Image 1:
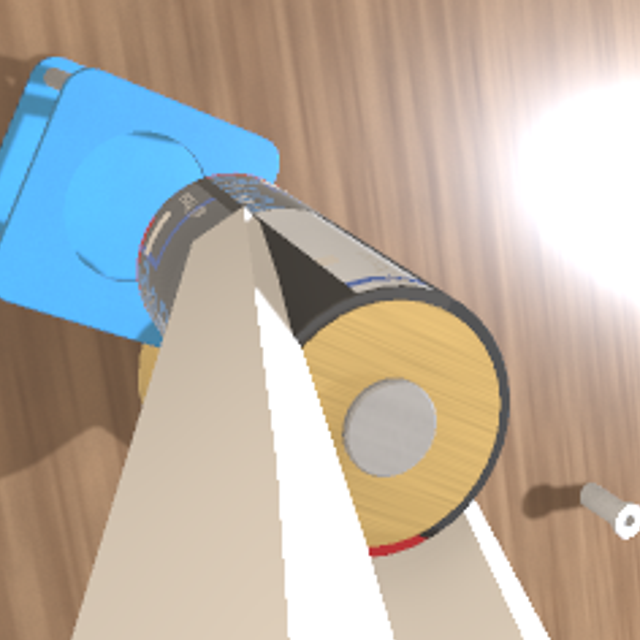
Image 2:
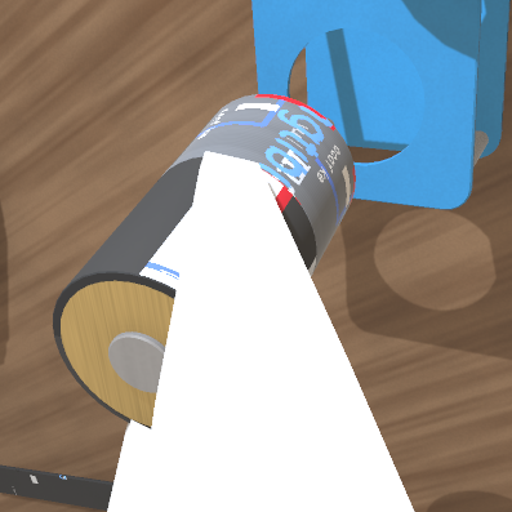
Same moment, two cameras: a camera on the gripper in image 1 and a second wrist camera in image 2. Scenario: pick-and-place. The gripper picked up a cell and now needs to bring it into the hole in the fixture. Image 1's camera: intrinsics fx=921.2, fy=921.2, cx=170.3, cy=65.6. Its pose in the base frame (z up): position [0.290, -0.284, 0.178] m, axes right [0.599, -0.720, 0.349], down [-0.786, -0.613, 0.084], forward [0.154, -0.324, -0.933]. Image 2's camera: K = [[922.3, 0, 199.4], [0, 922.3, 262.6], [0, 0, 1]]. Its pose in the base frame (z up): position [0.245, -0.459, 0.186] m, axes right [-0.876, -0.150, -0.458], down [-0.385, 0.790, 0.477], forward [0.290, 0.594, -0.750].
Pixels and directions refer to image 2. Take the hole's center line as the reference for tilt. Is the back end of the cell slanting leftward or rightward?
It slants rightward.

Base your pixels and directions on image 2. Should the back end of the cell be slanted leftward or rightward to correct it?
It should be slanted leftward.

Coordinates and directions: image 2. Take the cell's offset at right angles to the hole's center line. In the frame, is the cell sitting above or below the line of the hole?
Above

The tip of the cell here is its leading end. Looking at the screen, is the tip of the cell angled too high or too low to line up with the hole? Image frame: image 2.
Too high

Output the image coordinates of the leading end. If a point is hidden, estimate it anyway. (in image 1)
[225, 262]

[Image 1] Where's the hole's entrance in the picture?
[138, 207]

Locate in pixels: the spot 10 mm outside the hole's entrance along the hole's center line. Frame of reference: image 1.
[153, 218]

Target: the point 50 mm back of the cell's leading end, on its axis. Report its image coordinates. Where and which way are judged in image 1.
[346, 383]

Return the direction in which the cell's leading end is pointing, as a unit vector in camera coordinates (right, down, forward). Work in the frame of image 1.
[-0.25, -0.10, 0.96]

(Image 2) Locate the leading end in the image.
[276, 168]

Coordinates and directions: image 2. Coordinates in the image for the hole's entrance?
[353, 99]

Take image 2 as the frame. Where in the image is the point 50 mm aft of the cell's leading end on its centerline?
[174, 317]

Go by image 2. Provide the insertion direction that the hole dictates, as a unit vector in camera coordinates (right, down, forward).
[0.46, -0.48, 0.75]

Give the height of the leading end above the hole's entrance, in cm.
4.46 cm

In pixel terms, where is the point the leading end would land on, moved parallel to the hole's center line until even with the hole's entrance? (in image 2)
[350, 93]

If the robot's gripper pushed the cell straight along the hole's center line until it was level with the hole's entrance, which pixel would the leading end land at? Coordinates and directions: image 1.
[145, 206]

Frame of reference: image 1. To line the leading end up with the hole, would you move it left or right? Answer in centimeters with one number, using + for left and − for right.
0.16
